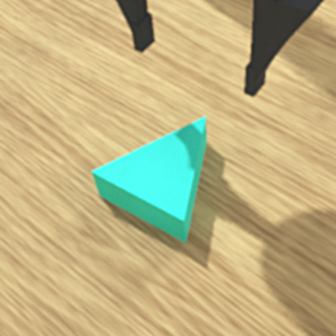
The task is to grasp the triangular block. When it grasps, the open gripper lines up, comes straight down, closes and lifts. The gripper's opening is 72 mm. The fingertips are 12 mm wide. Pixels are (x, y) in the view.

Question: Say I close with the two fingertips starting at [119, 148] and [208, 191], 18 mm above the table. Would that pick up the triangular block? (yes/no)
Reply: yes
